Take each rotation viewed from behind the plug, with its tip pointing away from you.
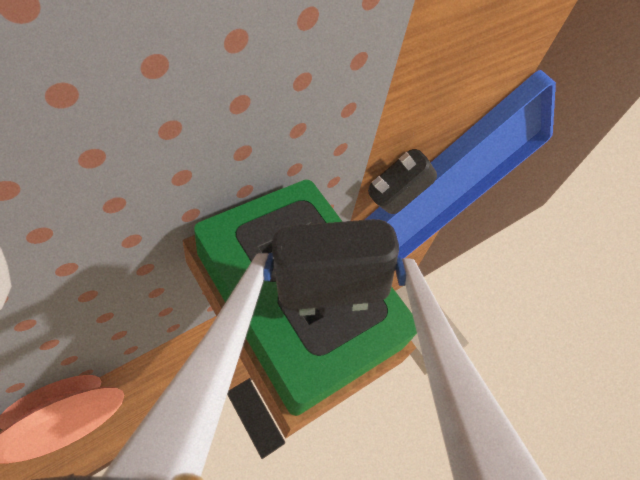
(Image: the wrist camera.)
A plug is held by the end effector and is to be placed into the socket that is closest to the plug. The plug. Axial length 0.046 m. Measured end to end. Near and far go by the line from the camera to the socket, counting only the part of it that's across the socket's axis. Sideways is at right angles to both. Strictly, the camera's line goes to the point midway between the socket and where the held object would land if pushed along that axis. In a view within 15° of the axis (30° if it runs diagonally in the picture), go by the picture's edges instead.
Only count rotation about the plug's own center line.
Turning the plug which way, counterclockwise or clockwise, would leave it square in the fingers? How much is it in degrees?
clockwise, 9°

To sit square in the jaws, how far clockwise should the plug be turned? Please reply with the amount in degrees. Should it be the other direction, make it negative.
9
